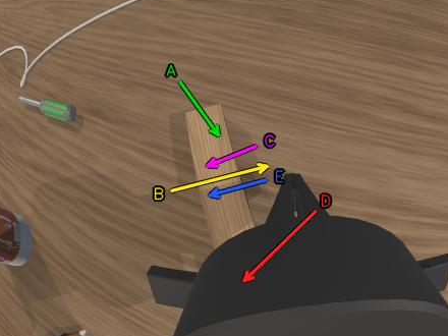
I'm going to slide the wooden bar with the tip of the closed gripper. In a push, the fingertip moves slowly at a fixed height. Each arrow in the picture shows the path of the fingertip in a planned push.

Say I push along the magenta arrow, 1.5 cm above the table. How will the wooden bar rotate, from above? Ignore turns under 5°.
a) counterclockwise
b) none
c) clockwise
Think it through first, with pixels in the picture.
The push goes from [255, 146] to [207, 165].
In the picture, it goes mostly left.
The center of mass is at [222, 187].
The push's line passes above the center of mass.
Pushing left, above the center of mass, turns it counterclockwise.
Answer: a
